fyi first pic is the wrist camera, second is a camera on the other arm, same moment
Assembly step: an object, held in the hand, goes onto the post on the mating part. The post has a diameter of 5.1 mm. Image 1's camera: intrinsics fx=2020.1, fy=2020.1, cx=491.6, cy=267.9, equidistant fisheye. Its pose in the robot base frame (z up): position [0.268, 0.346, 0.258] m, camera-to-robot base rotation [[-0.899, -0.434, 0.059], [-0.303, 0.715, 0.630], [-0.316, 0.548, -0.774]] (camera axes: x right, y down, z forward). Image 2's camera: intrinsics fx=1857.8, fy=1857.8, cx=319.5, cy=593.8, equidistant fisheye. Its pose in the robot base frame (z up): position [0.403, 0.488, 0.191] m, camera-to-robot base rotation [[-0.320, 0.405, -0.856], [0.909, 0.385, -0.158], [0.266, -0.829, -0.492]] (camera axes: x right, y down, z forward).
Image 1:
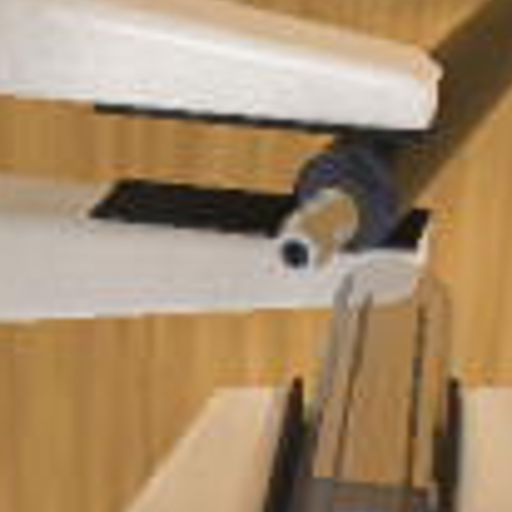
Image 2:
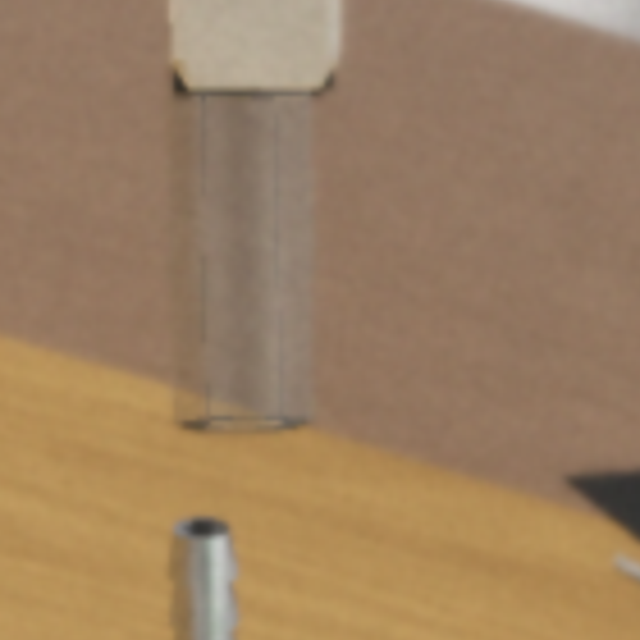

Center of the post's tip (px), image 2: (201, 528)
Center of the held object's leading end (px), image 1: (393, 316)
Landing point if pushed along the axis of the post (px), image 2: (244, 475)
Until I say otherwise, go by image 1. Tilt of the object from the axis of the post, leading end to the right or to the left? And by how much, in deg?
12.5 degrees left
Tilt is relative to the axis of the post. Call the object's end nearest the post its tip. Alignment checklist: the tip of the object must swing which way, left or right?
right
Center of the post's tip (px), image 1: (294, 253)
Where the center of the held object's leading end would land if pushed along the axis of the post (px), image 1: (405, 299)
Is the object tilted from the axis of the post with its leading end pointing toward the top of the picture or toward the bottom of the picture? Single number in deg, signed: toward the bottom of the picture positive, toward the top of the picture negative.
-0.4
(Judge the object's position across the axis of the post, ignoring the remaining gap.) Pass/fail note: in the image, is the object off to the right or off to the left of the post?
Off to the right
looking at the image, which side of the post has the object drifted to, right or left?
right
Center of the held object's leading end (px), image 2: (243, 423)
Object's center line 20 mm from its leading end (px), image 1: (380, 414)
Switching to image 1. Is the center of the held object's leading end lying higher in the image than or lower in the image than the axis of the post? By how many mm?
3.4 mm lower
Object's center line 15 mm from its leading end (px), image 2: (240, 219)
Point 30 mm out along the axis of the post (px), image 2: (191, 99)
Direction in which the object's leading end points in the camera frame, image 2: [0.01, 0.98, 0.22]
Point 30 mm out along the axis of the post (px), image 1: (167, 386)
